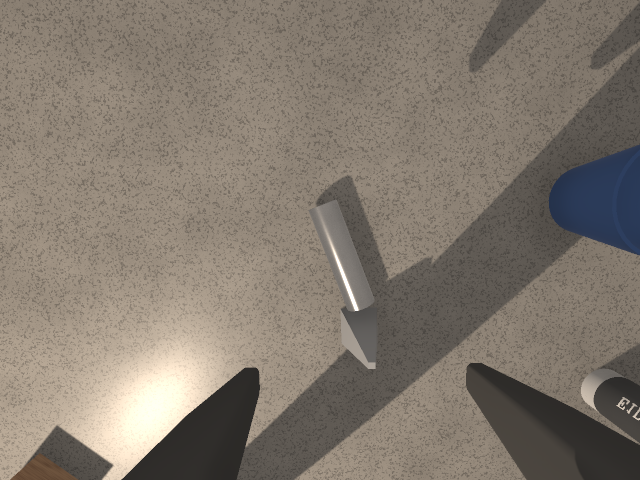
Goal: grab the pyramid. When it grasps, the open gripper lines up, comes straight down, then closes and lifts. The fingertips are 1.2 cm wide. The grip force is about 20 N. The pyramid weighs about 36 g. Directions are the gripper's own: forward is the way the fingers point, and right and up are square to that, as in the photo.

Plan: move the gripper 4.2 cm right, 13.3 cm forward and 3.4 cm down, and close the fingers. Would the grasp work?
No.

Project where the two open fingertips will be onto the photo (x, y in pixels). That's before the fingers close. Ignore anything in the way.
(341, 326) and (439, 324)

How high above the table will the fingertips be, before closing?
4.9 cm
